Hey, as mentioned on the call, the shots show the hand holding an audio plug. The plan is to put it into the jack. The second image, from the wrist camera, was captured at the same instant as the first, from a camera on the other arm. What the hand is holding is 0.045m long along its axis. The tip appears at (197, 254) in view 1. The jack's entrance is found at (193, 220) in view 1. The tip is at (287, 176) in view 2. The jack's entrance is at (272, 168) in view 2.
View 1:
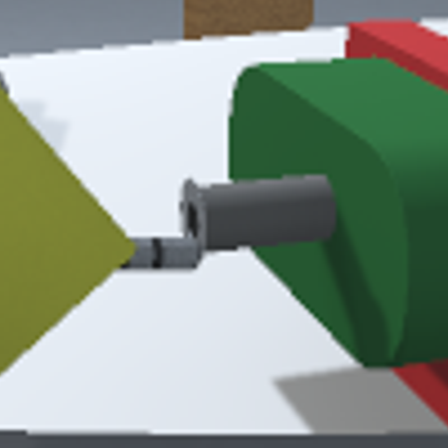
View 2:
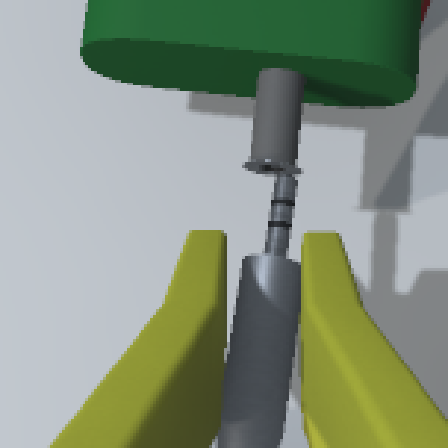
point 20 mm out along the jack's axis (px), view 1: (8, 239)
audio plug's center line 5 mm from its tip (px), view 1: (151, 254)
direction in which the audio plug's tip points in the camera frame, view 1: [0.94, 0.02, 0.33]
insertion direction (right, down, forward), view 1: [0.94, -0.09, 0.34]
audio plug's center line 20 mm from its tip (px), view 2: (268, 303)
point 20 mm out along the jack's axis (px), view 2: (258, 300)
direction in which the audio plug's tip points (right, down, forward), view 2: [0.15, -0.89, 0.43]
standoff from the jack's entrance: 0.3 mm
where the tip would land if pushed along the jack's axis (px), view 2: (287, 174)
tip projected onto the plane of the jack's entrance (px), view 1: (199, 254)
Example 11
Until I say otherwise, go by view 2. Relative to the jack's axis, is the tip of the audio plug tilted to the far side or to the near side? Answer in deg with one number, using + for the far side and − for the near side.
6
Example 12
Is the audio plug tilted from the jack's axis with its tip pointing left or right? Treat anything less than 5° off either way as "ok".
ok
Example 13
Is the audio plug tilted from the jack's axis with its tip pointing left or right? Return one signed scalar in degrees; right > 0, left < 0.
3
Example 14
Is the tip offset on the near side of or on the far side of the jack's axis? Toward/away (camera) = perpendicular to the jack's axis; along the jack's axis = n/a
far side
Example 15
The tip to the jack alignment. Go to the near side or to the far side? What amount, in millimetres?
3.0 mm to the near side
